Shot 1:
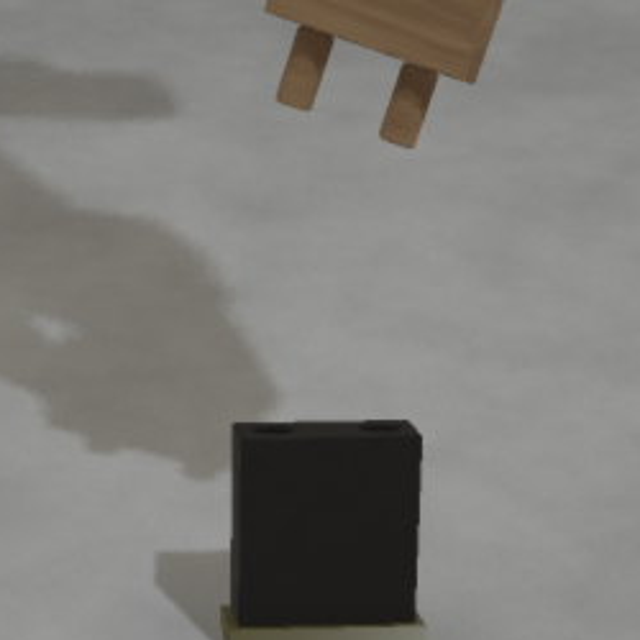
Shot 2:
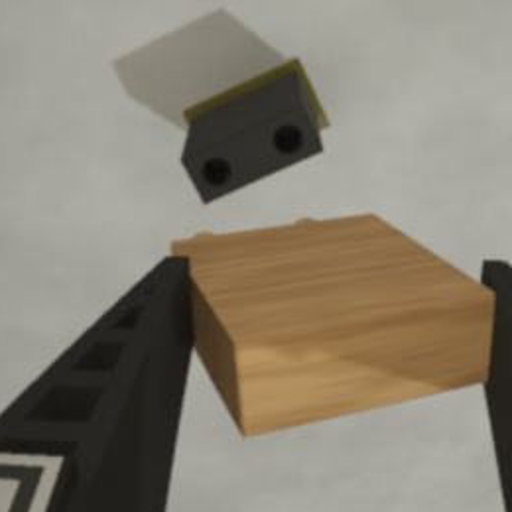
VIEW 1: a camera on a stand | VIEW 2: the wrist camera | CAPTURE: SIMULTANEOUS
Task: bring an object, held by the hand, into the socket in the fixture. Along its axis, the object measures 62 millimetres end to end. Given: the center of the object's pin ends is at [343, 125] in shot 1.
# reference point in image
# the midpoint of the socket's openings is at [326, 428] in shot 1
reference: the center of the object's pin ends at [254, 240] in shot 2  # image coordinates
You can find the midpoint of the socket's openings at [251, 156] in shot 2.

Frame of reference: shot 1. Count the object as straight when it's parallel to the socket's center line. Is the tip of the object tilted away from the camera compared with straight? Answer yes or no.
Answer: no
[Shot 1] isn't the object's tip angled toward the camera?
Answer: yes
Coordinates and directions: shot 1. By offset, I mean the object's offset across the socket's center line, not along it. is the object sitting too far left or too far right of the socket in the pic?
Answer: too far right
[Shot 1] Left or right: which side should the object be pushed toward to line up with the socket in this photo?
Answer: left
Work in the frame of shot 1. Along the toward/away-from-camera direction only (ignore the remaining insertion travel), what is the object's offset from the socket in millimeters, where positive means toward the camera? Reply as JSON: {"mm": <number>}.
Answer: {"mm": -2}
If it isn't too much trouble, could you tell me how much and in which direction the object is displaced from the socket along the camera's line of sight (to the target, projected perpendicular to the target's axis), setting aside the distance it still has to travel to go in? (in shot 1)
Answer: 2 mm away from the camera
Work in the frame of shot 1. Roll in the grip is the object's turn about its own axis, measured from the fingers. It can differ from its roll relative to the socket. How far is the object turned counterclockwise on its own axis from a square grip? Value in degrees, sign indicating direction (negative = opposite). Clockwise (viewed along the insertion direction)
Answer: 2
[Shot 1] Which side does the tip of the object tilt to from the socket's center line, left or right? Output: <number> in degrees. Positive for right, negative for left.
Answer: -18
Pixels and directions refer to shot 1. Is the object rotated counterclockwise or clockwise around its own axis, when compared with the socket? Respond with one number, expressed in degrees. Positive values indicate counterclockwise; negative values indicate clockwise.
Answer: -24
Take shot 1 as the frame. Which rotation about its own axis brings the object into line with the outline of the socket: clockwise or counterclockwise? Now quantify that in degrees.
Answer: 24 degrees counterclockwise
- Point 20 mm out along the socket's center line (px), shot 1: [328, 329]
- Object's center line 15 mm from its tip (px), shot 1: [369, 48]
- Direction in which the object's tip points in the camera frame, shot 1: [-0.31, 0.88, 0.35]
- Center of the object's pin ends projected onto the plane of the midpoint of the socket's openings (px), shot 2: [256, 148]
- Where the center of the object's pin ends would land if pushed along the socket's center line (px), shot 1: [335, 426]
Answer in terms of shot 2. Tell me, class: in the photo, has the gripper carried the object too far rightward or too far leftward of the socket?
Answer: It has carried it too far rightward.
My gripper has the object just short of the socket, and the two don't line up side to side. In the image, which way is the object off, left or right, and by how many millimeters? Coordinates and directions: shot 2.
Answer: Right, 1 mm
